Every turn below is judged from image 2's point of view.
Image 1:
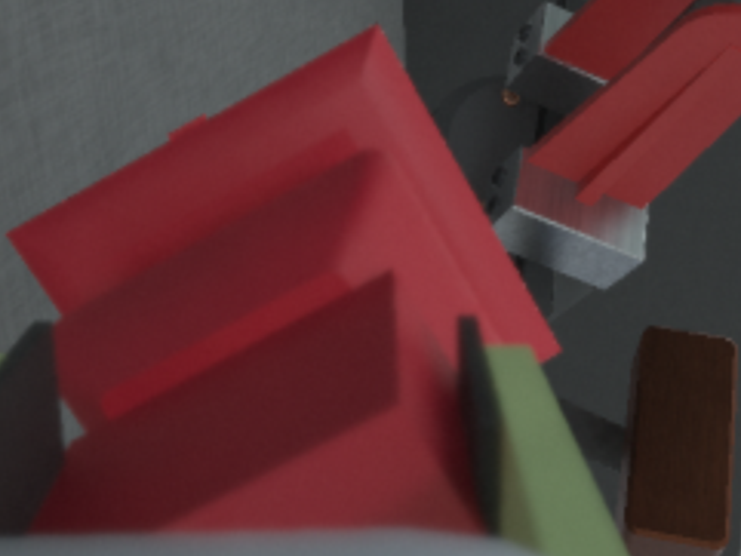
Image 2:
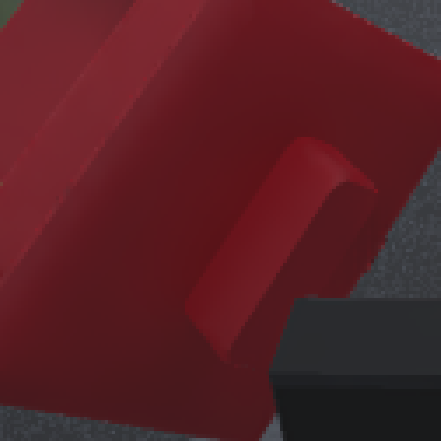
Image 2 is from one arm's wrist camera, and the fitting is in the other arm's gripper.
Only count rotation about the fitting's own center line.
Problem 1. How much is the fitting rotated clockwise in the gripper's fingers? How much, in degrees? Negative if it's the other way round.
+29
